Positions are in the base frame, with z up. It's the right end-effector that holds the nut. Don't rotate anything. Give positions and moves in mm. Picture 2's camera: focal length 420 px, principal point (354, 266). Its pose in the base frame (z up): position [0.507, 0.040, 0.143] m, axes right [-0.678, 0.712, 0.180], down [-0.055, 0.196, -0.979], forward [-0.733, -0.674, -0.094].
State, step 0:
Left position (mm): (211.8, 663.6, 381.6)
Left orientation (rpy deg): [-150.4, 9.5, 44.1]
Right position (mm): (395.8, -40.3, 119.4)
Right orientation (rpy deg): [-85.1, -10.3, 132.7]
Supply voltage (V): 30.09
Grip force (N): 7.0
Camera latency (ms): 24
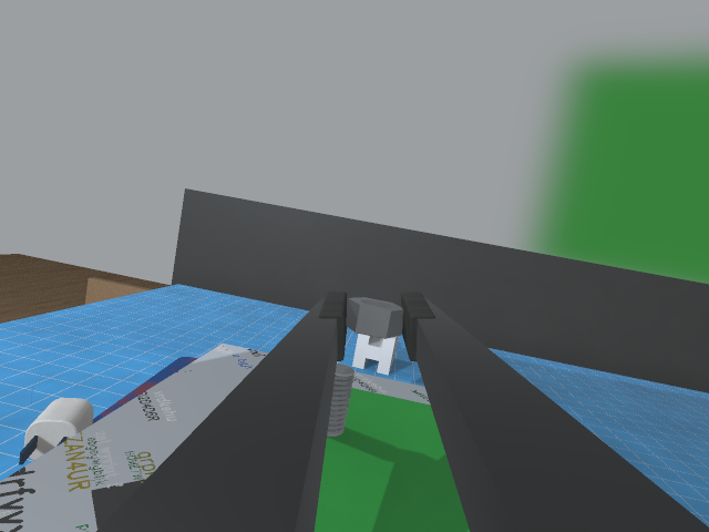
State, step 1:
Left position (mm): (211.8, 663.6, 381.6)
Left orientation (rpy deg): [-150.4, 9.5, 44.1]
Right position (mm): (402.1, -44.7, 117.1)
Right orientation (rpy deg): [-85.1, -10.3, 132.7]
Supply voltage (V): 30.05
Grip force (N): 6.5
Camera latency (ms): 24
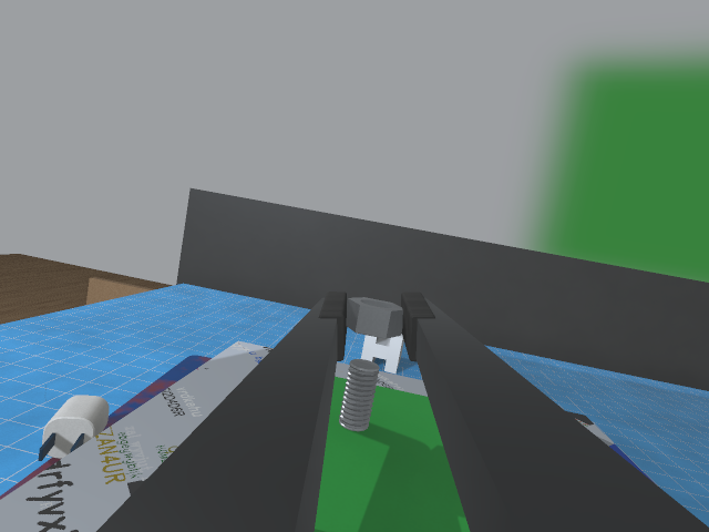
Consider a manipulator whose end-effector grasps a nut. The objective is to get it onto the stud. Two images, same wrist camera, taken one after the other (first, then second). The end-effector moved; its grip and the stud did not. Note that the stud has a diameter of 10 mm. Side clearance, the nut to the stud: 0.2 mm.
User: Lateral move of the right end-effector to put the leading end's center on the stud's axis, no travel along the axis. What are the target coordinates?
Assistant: (402.3, -44.8, 117.1)
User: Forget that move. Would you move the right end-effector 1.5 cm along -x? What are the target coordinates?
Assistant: (387.1, -44.7, 117.1)
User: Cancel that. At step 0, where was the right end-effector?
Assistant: (395.8, -40.3, 119.4)
